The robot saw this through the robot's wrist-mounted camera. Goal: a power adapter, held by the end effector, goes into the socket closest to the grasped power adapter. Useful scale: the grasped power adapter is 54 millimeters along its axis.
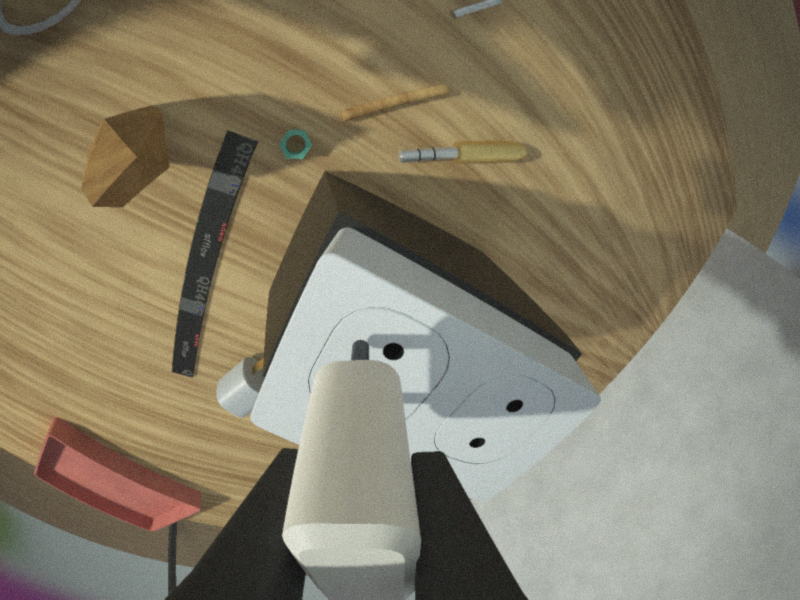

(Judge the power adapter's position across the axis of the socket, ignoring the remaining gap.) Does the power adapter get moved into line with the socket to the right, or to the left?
right

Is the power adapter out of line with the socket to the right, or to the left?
left

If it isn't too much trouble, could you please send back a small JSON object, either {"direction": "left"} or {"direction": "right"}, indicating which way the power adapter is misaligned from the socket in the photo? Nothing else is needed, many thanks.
{"direction": "left"}

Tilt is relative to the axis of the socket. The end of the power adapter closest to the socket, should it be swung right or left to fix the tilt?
It should be swung right.

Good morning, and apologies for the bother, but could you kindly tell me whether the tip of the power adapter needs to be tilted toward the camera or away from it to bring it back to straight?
Toward

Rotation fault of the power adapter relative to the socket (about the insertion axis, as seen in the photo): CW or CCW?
CCW

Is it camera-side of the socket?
Yes.
